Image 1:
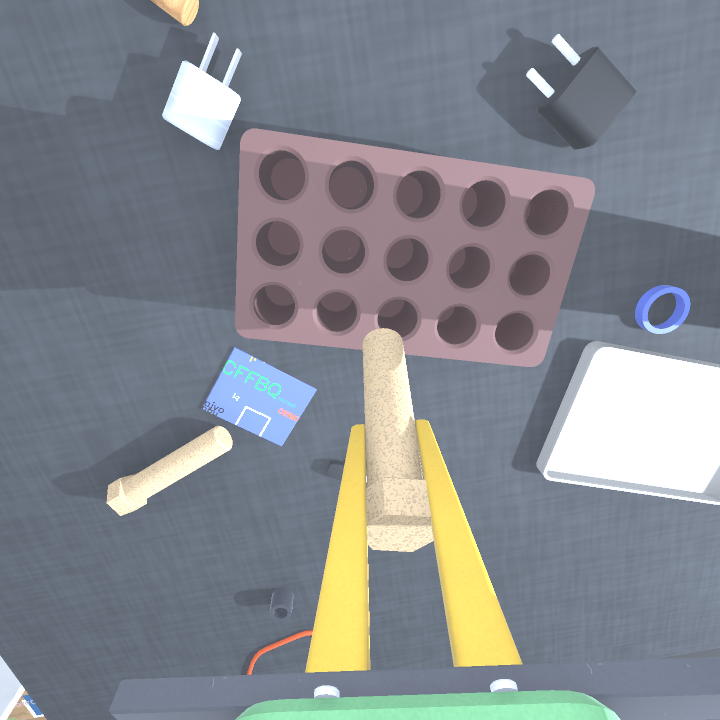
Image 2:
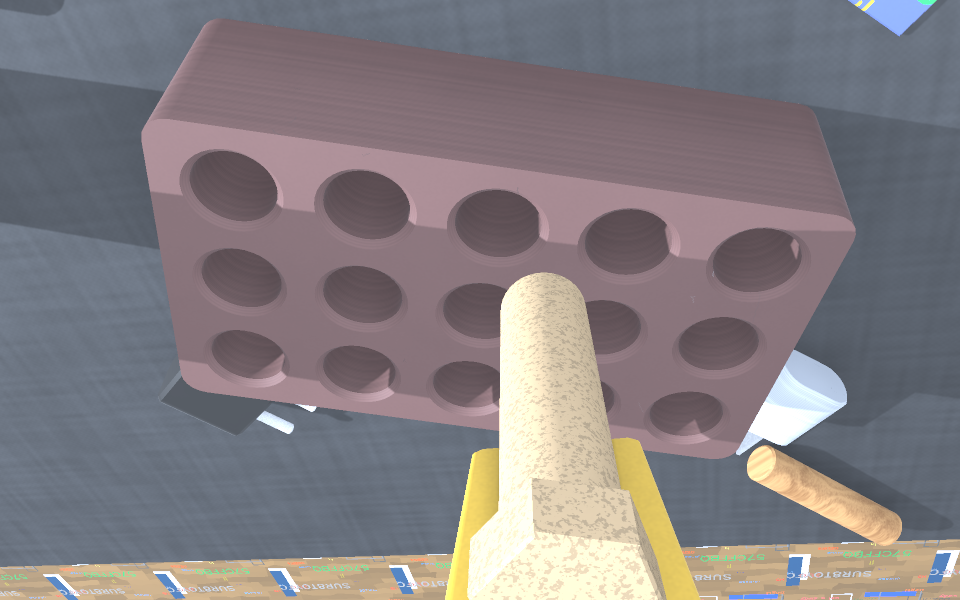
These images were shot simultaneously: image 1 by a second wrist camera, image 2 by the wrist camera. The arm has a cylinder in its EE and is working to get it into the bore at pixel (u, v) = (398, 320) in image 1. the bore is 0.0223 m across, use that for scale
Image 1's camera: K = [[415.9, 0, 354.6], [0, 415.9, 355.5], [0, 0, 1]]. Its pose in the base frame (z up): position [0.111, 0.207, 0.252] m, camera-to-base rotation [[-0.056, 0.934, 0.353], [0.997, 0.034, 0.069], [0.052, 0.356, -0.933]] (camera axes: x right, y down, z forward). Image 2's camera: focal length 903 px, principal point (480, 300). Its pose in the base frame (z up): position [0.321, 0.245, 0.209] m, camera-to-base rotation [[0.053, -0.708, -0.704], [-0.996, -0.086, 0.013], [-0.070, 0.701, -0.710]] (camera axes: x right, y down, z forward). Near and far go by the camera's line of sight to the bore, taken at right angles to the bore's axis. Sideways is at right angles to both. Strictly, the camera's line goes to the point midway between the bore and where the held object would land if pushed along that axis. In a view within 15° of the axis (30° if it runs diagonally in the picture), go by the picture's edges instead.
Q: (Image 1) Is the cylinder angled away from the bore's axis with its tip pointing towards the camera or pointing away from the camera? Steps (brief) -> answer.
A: Tip at (382, 342)
50 mm back along its center line: (389, 423)
If it were straight, that would be at (397, 386)
The difference has a component of 34.3 px away from the camera
At about 2.33 px/mm, that's 34.3 / 2.33 = 14.7 mm
Its rear end leans asin(14.7 / 50) = 17° that way, so its tip points towards the camera
=> Towards
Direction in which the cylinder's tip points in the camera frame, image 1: [-0.01, -0.65, 0.76]
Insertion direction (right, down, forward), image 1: [-0.05, -0.36, 0.93]
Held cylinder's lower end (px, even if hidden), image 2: (542, 309)
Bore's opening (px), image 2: (497, 229)
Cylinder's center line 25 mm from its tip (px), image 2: (547, 361)
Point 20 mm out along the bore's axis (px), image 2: (493, 283)
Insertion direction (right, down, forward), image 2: [0.07, -0.70, 0.71]
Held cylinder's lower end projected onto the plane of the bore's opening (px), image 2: (545, 224)
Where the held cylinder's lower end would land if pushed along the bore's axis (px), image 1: (376, 324)
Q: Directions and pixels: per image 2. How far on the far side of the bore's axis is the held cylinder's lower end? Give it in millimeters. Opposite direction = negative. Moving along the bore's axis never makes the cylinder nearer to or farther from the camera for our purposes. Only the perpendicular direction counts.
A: -2.6
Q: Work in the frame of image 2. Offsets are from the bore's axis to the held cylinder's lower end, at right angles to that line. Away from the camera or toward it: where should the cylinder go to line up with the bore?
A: Away from it
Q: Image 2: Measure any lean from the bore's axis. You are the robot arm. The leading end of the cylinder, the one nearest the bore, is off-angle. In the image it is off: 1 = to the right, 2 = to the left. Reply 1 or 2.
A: 2
